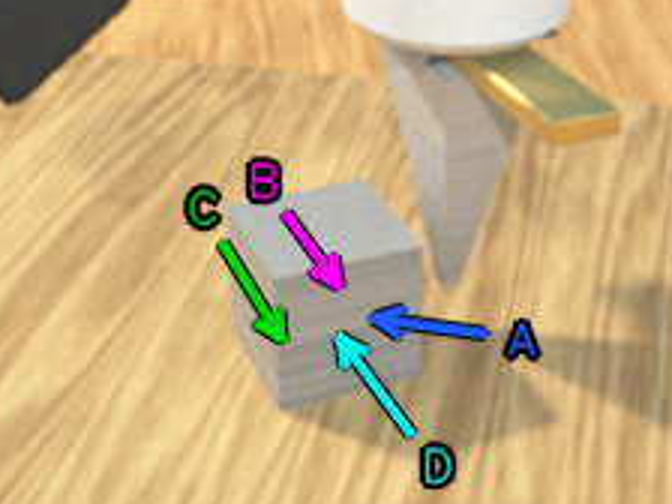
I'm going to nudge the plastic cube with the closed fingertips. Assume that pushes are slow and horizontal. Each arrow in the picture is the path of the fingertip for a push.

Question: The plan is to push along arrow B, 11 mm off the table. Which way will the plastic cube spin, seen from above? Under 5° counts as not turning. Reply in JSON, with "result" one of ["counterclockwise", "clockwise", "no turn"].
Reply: {"result": "clockwise"}
